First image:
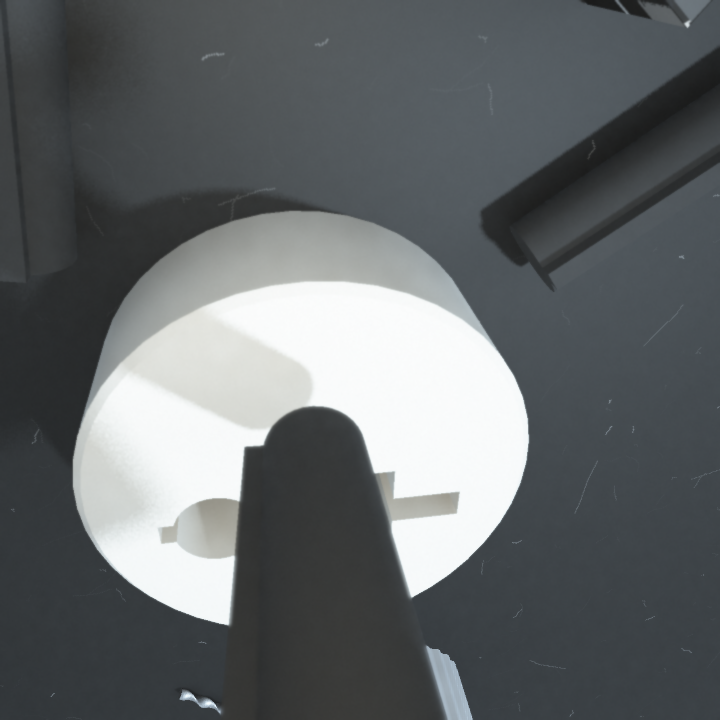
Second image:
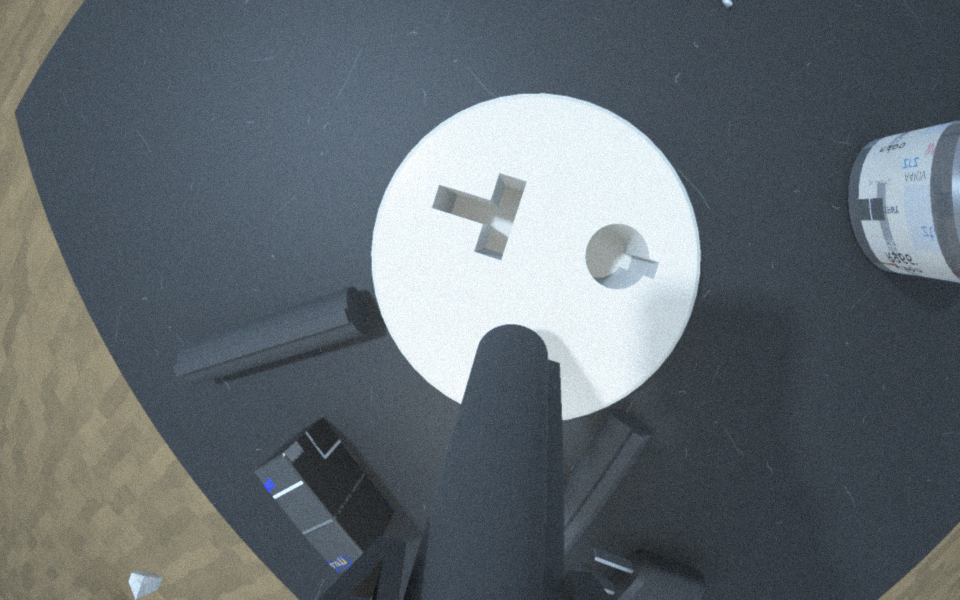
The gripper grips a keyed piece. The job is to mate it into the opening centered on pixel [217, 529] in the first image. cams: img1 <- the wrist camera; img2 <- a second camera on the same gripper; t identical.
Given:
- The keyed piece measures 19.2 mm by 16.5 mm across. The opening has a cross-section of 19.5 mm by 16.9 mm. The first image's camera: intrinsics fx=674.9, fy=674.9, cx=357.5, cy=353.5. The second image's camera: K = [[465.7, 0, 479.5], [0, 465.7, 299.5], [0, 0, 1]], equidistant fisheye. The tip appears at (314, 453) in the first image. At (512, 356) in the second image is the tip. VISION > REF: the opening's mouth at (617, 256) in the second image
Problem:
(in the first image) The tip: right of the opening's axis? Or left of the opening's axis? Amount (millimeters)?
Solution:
17.6 mm right
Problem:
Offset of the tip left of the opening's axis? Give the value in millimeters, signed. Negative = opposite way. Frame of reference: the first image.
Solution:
-17.6
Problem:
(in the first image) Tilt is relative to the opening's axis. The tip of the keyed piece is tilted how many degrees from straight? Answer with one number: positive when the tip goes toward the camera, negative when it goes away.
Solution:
-14°
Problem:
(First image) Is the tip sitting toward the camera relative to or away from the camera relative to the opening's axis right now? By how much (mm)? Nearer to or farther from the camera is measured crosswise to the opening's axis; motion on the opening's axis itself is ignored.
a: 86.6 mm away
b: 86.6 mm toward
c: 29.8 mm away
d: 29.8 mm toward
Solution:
d
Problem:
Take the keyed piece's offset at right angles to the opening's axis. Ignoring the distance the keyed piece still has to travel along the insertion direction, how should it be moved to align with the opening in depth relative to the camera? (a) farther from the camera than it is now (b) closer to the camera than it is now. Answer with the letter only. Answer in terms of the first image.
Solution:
a
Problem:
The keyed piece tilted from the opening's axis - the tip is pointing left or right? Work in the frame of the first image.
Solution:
Right
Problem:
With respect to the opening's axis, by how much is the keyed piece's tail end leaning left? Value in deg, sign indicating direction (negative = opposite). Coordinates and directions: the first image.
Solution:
3
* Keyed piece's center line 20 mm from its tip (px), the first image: (323, 523)
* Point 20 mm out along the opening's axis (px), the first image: (216, 616)
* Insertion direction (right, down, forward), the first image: [-0.16, -0.53, 0.83]
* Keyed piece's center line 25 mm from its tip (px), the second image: (502, 422)
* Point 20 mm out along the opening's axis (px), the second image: (635, 261)
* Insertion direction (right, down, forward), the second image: [0.10, -0.14, 0.99]
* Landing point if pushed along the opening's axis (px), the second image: (513, 342)
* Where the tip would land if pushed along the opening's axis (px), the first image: (305, 400)
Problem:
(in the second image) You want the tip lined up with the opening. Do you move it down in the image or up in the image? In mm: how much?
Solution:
22.5 mm up
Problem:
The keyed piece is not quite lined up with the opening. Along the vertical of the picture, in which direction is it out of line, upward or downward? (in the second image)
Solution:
Downward
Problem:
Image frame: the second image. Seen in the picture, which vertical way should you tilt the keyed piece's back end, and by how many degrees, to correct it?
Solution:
Up, 14°
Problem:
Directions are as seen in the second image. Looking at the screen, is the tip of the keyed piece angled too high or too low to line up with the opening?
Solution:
Too high
